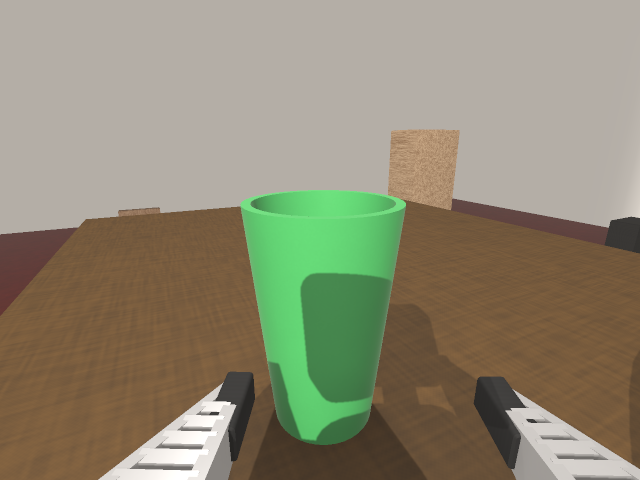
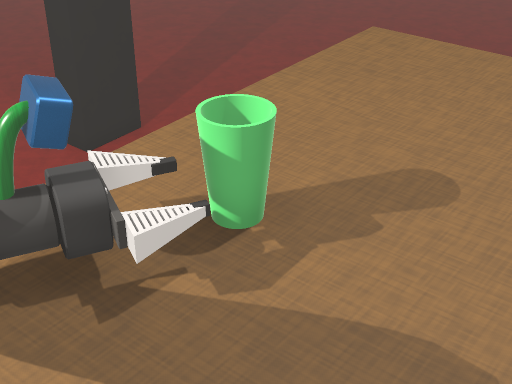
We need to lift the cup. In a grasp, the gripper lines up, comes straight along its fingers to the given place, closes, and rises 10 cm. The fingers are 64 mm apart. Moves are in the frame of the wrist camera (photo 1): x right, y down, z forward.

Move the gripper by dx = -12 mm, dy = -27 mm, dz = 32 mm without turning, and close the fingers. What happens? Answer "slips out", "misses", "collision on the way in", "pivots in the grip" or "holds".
holds
